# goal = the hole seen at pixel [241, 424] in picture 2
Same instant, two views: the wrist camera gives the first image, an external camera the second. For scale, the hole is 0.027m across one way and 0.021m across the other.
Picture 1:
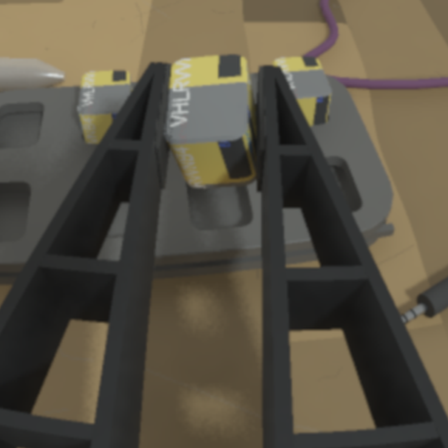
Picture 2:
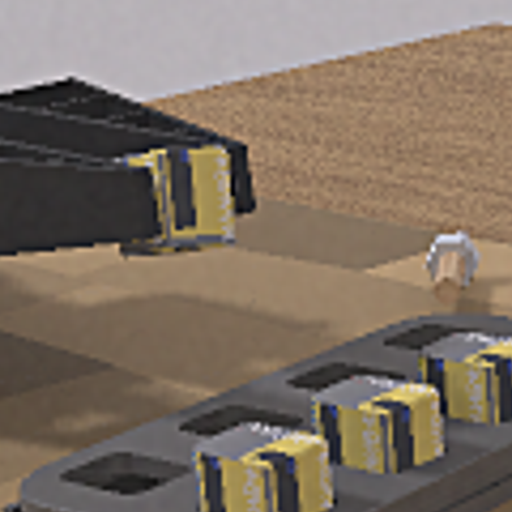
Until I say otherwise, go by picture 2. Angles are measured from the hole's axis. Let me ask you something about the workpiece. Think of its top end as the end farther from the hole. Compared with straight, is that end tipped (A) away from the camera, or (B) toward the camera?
A
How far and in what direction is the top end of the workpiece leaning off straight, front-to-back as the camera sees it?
15.9° away from the camera
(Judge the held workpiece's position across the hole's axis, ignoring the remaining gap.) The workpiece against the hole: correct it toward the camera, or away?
toward the camera
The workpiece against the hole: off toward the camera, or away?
away
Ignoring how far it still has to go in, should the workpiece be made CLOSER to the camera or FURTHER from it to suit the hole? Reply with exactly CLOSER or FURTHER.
CLOSER
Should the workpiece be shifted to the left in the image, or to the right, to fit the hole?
It should be shifted to the right.
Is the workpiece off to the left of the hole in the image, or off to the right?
It's off to the left.
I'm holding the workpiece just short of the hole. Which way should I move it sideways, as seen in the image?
Right.
